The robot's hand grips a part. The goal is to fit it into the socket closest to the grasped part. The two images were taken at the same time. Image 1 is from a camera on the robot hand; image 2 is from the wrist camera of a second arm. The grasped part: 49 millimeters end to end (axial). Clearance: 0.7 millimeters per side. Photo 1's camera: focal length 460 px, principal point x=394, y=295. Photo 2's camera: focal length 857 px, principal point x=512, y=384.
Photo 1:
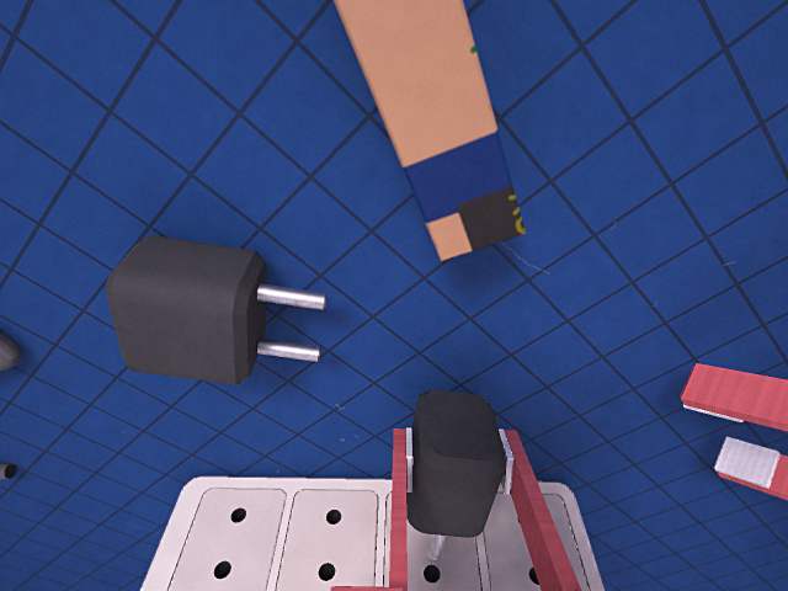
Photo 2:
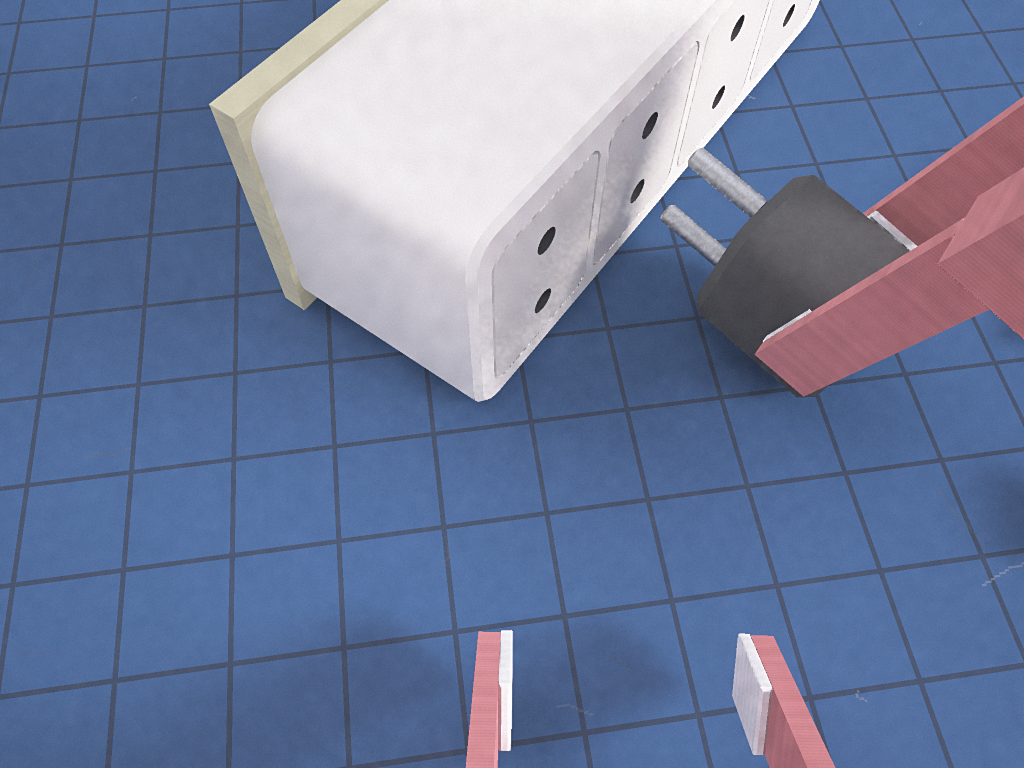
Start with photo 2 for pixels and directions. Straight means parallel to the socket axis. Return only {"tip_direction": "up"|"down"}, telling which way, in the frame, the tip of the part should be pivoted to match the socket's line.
{"tip_direction": "down"}

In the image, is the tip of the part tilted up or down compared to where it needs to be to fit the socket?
up

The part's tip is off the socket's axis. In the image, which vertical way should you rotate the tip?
Down

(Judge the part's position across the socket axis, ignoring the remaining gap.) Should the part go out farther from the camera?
No

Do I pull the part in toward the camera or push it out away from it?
Pull it in toward the camera, 1.0 mm.

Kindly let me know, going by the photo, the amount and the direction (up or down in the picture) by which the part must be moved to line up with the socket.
Up, 1.1 mm

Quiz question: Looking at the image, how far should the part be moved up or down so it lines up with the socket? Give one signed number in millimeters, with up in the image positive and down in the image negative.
+1.1 mm

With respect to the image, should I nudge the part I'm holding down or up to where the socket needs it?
up
